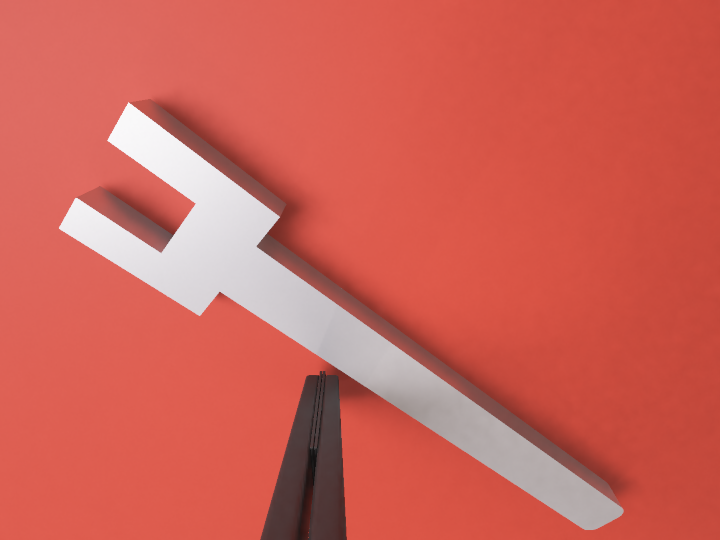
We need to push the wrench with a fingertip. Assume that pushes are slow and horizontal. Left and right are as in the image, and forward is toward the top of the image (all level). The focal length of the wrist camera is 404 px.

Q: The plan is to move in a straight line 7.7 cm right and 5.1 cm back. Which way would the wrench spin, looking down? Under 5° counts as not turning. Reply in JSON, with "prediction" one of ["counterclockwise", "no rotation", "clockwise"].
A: {"prediction": "no rotation"}

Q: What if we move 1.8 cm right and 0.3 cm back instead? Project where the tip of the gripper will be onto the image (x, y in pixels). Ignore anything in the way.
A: [390, 400]

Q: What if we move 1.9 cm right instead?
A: [394, 391]

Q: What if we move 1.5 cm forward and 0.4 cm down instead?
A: [322, 337]
